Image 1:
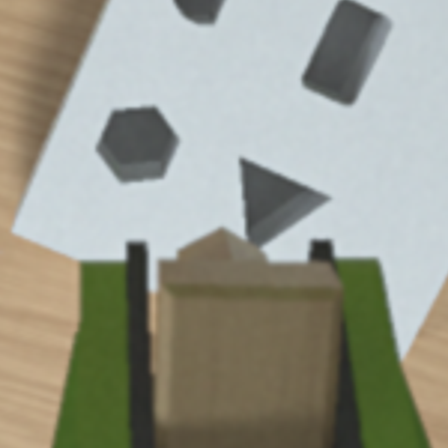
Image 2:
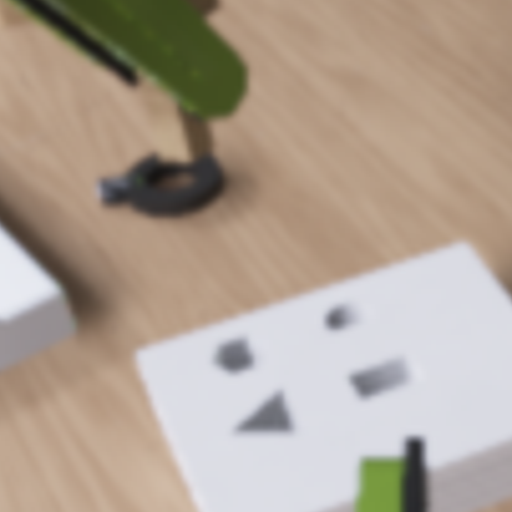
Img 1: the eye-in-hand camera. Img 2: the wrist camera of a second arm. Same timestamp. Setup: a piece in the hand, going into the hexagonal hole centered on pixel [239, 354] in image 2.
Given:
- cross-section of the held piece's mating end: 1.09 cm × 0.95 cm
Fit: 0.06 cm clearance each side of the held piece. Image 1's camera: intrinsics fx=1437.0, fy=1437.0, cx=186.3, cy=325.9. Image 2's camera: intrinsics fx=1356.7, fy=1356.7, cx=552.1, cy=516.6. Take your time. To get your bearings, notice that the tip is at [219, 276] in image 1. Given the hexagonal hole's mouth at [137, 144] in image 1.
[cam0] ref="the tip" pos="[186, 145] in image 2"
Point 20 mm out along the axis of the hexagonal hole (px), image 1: [141, 176]
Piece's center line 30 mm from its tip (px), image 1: [244, 363]
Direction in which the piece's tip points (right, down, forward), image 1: [-0.05, -0.28, 0.96]
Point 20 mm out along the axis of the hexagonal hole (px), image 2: [216, 275]
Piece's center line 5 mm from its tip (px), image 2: [179, 119]
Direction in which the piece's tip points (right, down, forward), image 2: [0.03, 0.70, 0.72]
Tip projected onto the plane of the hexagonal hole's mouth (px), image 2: [252, 378]
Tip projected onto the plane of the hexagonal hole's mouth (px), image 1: [192, 168]
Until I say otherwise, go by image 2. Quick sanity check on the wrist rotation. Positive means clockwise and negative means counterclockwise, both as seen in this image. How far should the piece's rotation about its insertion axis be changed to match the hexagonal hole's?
22°
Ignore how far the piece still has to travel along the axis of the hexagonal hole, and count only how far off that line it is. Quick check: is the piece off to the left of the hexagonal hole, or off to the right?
It's off to the right.
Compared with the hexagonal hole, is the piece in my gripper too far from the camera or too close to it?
It's too close to the camera.
